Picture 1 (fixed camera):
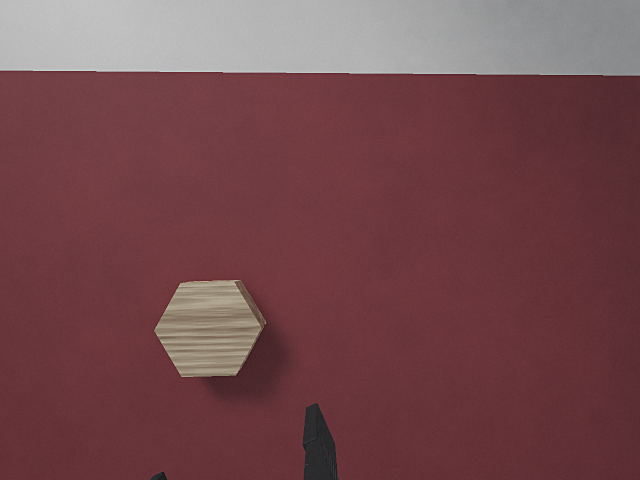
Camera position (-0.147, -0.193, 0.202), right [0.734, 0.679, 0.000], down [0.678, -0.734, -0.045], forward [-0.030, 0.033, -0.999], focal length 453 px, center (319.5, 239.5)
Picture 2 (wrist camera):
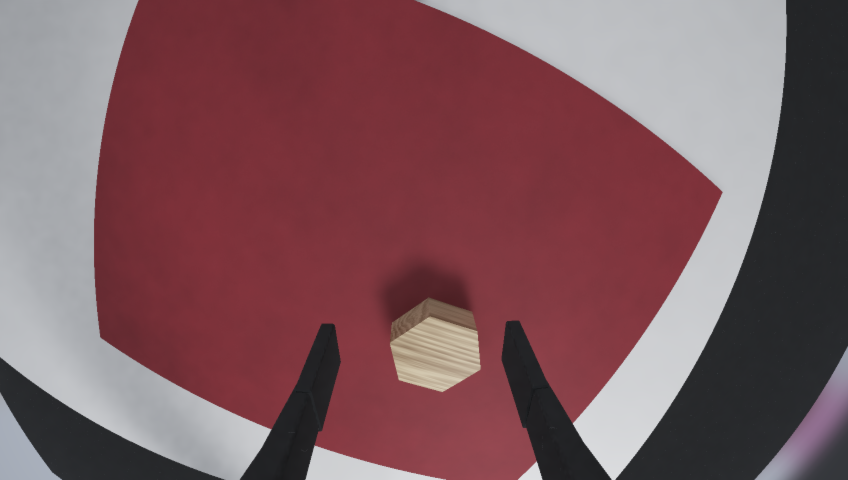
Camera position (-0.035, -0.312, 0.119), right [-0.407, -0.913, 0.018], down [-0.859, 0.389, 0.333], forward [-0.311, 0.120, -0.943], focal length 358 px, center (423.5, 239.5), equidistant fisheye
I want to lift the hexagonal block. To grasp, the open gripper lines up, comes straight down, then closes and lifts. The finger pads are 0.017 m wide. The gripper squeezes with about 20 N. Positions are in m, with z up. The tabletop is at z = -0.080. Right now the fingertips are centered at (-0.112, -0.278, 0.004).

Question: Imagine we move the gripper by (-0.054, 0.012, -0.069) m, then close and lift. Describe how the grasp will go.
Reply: It's held firmly, and lifts cleanly.
